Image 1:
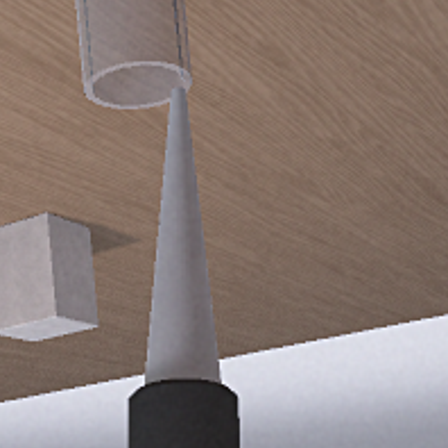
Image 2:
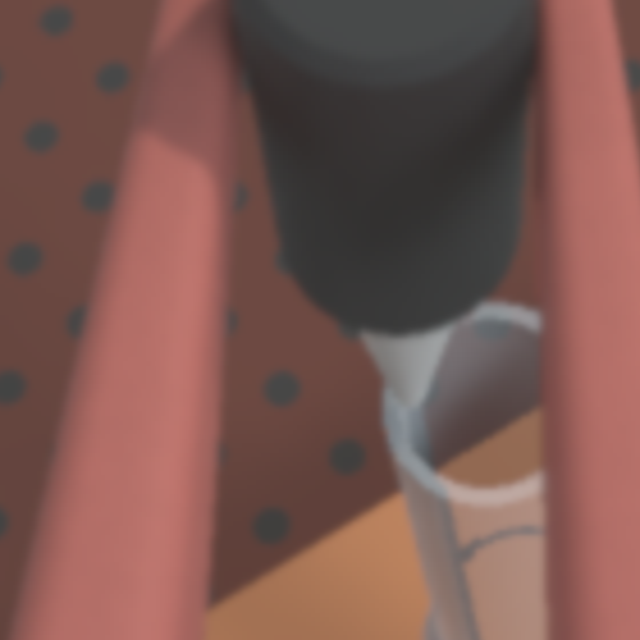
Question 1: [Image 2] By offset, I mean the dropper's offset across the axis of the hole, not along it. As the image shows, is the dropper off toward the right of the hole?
No

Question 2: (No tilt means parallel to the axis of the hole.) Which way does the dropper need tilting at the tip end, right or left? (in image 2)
Right

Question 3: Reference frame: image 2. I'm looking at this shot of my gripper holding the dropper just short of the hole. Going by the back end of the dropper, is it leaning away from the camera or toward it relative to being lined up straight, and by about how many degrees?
Toward the camera, 9.9°

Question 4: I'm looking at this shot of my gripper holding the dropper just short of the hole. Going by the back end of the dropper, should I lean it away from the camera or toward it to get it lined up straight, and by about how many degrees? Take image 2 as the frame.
Away from the camera, 9.9°

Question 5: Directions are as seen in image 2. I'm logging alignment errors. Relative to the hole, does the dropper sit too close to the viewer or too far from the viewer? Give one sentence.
It sits too far from the viewer.
